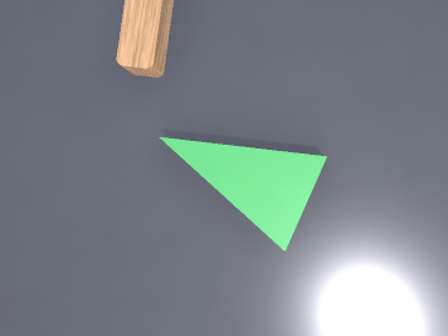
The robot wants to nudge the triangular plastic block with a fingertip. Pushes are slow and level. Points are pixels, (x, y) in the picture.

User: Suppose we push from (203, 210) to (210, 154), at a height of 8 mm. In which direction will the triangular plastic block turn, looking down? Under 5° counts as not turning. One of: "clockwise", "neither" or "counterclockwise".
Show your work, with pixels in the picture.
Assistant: In the picture, it goes mostly up.
The center of mass is at (257, 181).
The push's line passes left of the center of mass.
Pushing up, left of the center of mass, turns it clockwise.
Answer: clockwise
